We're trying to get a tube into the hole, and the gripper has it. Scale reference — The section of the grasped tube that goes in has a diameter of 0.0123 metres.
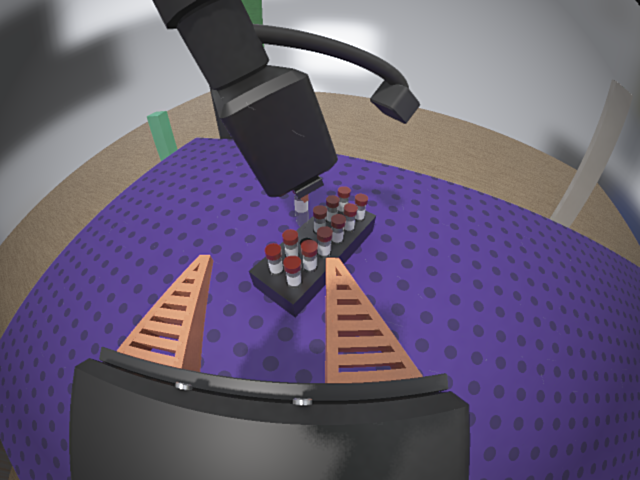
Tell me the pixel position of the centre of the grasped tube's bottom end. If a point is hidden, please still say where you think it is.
(303, 229)
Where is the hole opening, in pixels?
(306, 242)
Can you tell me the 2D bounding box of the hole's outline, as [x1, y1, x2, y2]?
[299, 237, 313, 247]
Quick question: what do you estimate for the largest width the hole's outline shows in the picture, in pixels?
14 px
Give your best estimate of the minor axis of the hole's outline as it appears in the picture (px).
10 px
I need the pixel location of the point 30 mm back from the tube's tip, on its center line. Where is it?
(301, 205)
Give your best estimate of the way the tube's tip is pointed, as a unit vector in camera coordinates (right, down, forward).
[0.02, 0.71, 0.71]
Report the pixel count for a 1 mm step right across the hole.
1.0
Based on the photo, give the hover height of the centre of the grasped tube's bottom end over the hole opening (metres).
0.0160 m
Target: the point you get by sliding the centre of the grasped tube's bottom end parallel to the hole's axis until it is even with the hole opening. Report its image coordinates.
(303, 240)
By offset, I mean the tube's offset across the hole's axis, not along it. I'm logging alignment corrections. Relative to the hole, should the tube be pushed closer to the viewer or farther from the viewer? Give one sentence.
It should be pushed closer to the viewer.
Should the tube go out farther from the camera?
No
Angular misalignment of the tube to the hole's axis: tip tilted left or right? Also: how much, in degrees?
Right, 1 deg
